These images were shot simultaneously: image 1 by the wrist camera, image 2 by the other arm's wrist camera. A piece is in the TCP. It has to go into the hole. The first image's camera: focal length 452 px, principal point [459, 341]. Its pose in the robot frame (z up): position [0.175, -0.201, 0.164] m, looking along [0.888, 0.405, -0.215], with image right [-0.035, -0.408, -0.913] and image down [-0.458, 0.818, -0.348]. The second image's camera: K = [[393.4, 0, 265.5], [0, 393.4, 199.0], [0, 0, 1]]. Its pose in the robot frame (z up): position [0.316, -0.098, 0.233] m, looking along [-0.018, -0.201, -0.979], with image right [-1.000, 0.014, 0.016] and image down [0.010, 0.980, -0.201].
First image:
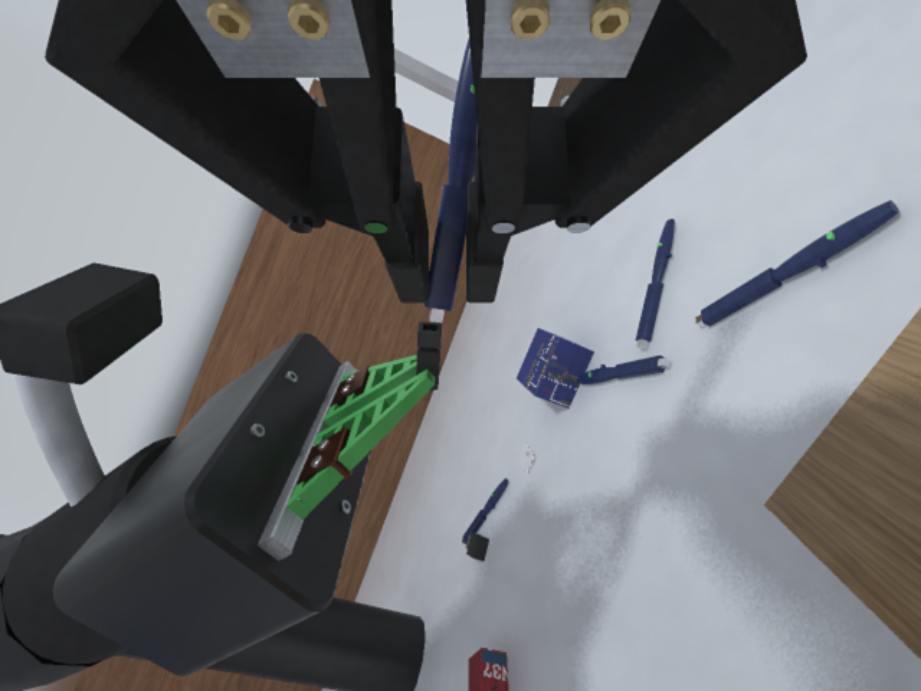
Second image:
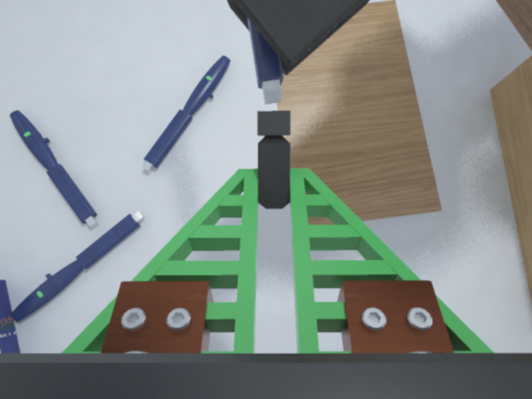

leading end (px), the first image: [435, 320]
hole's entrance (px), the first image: [430, 327]
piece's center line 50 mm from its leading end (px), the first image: [463, 162]
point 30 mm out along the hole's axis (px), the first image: [434, 238]
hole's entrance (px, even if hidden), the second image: [273, 111]
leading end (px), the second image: [273, 101]
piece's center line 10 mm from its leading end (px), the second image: [267, 61]
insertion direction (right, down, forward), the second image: [0.01, 0.99, 0.15]
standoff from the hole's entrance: 2.6 mm
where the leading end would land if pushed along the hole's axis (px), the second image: [273, 112]
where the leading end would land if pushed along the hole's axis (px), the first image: [435, 327]
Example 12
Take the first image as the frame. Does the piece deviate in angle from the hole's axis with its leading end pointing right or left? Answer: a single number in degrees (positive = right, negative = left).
-7
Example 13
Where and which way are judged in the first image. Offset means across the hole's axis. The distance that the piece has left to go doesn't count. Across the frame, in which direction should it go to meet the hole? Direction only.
left
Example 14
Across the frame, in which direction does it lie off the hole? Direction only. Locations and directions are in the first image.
right
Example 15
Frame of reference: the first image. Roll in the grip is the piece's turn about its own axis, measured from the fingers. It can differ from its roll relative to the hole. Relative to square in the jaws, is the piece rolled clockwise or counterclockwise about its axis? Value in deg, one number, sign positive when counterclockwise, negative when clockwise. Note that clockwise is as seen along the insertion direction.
5
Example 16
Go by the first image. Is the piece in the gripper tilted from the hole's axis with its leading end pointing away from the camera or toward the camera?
toward
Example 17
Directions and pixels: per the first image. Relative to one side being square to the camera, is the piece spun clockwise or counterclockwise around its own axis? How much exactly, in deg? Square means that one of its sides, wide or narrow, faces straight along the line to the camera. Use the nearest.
Hard to tell from this view: probably between 5 degrees clockwise and 48 degrees counterclockwise. A closer look or another angle would help.
